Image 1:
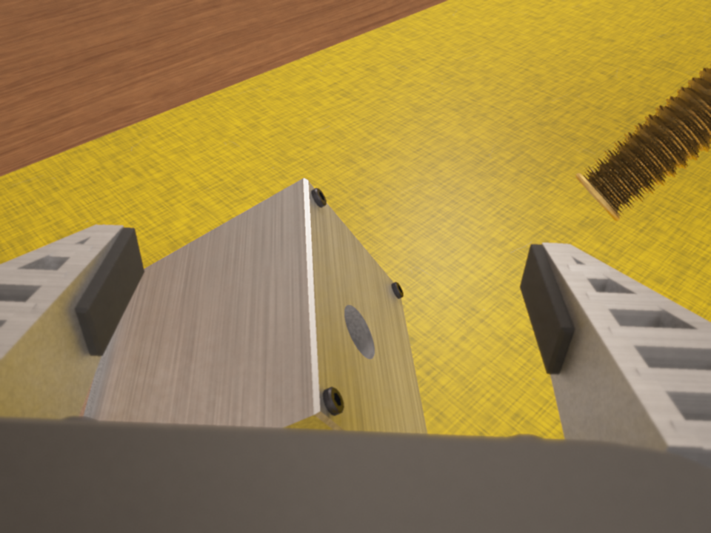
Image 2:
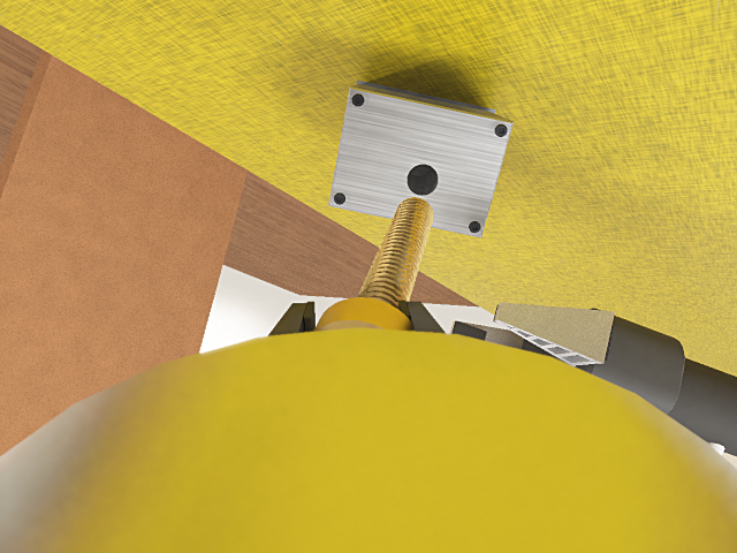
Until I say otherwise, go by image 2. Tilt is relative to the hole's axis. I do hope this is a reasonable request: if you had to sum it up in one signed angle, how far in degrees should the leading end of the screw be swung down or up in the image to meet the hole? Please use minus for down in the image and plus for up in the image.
-11°
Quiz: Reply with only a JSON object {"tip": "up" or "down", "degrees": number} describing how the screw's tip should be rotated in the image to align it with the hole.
{"tip": "down", "degrees": 11}
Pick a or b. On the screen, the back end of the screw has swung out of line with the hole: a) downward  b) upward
a
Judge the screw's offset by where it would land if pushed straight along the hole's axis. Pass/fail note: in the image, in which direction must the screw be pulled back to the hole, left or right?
Right
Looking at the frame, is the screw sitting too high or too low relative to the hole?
Too low
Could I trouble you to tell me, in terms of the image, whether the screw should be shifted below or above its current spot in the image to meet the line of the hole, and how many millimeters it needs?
Above, 1.7 mm
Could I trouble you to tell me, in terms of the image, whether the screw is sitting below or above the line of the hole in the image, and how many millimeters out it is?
Below, 1.7 mm
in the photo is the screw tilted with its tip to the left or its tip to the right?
right
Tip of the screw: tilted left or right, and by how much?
Right by 10°
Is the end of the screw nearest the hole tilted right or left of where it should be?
right
